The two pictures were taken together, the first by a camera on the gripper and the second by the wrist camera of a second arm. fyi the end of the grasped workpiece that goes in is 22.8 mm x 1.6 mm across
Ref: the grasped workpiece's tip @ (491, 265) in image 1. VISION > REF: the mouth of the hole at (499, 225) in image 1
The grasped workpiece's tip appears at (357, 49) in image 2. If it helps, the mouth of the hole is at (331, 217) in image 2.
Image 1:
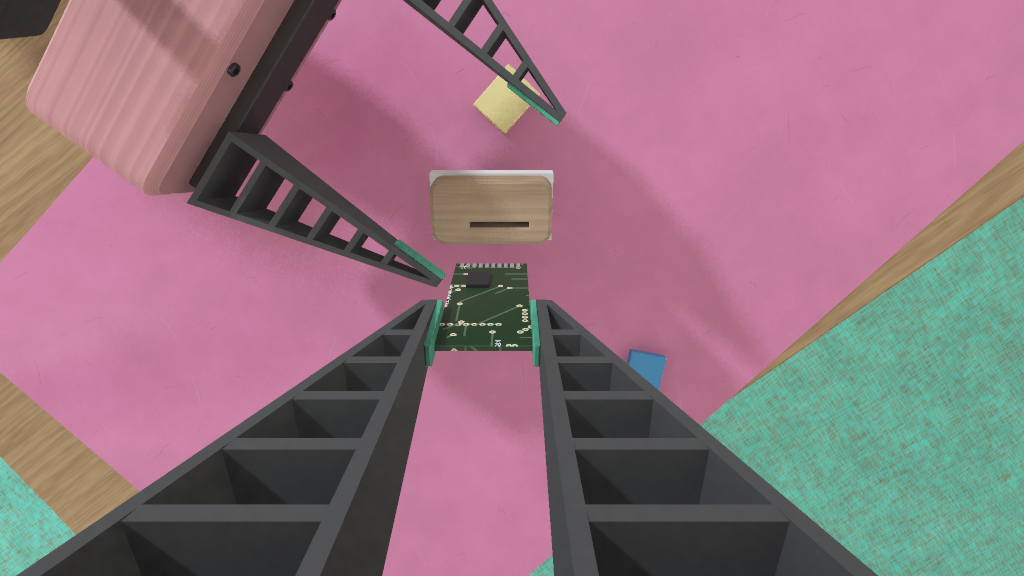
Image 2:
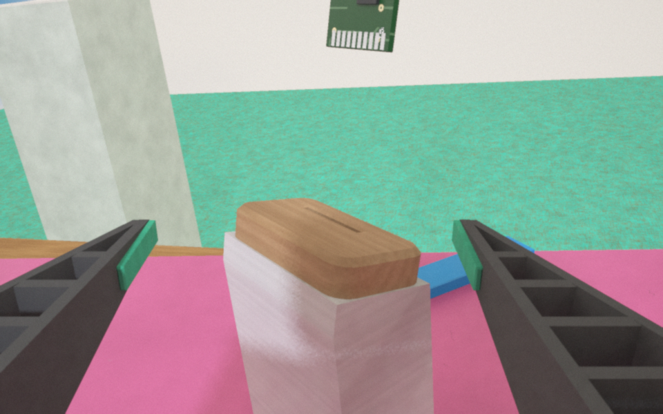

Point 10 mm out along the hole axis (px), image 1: (498, 232)
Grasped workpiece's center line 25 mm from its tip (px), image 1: (488, 297)
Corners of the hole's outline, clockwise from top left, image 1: (469, 222), (528, 222), (528, 227), (469, 227)
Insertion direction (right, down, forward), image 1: [0.00, -0.40, 0.92]
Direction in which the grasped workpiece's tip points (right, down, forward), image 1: [0.00, -0.40, 0.92]
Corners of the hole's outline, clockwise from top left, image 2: (301, 206), (308, 205), (364, 230), (357, 231)
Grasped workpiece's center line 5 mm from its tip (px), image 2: (359, 27)
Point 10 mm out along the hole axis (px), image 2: (335, 179)
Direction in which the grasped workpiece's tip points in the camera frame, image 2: [-0.10, 0.96, 0.25]
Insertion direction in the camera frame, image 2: [-0.10, 0.96, 0.25]
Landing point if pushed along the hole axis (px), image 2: (338, 219)
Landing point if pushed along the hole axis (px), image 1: (495, 227)

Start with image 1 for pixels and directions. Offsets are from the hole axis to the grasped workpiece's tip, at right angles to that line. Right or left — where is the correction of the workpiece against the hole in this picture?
Right

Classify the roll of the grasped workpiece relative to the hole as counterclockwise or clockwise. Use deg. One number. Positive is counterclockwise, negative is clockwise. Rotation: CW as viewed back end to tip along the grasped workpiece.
0

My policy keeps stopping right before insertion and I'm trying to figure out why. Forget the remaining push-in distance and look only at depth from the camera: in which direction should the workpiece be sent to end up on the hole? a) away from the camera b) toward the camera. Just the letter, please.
b

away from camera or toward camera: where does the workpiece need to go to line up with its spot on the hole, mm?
toward camera, 1 mm

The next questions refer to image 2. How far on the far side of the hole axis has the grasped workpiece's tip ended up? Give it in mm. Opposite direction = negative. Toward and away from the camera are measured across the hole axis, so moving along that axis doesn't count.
-1
